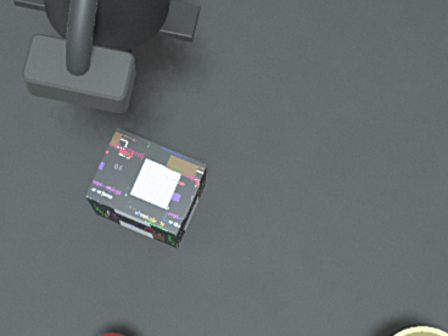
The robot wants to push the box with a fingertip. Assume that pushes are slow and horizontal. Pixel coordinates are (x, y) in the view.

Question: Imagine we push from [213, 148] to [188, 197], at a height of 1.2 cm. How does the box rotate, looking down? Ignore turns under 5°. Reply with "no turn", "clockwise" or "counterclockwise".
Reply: clockwise
